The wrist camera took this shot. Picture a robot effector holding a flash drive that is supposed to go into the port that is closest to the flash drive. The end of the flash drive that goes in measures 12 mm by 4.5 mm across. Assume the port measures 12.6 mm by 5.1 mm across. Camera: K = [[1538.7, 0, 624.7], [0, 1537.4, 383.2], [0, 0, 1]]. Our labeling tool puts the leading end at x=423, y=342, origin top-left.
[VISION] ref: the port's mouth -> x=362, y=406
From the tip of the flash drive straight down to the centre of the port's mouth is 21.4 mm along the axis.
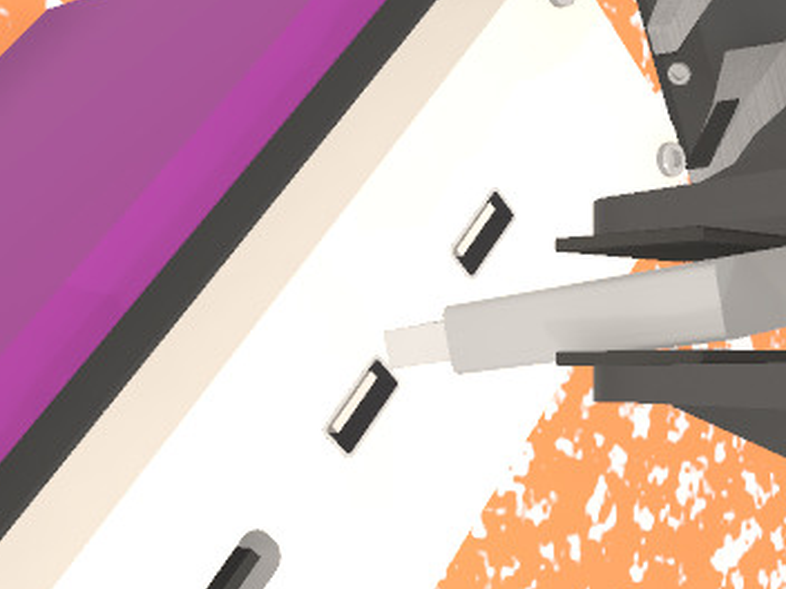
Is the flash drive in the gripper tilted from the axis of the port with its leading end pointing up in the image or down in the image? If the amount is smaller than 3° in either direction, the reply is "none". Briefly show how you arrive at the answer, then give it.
Leading end at x=423, y=342
50 mm back along its center line: x=760, y=291
If it were straight, that would be at x=767, y=333
The difference has a component of 42.0 px up in the image
At about 10.39 px/mm, that's 42.0 / 10.39 = 4.0 mm
Its tail end leans asin(4.0 / 50) = 5° that way, so its leading end points down in the image
Answer: Down
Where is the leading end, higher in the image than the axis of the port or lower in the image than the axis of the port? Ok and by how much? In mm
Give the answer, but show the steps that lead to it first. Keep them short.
Leading end at x=423, y=342, port at x=362, y=406
Gap along the axis ≈ 21.4 mm
Pushed straight in, it lands at x=312, y=345
Its miss has a component of 60.8 px up in the image
Scale that way ≈ 7.74 px/mm
Offset = 60.8 / 7.74 = 7.9 mm
Answer: 7.9 mm higher
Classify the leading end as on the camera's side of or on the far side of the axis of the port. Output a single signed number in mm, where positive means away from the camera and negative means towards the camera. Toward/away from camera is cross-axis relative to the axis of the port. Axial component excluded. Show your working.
Leading end at x=423, y=342, port at x=362, y=406
Gap along the axis ≈ 21.4 mm
Pushed straight in, it lands at x=312, y=345
Its miss has a component of 49.9 px towards the camera
Scale that way ≈ 6.22 px/mm
Offset = 49.9 / 6.22 = 8.0 mm
Answer: -8.0
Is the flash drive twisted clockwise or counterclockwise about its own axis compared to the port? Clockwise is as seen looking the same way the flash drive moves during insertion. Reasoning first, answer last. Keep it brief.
Across its leading end, its midline runs from x=420, y=323 to x=427, y=361
Matched to the port, that would run from x=412, y=329 to x=435, y=355
So it's rolled about 39° clockwise
Answer: Clockwise
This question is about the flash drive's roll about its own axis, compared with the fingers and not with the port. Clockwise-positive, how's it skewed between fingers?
-9°
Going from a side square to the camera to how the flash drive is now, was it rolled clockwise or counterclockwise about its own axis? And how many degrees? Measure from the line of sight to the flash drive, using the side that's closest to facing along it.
2° counterclockwise
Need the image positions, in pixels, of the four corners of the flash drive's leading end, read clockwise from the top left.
x=381, y=331, x=457, y=317, x=464, y=353, x=388, y=369
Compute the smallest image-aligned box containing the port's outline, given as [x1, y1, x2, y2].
[325, 357, 398, 455]
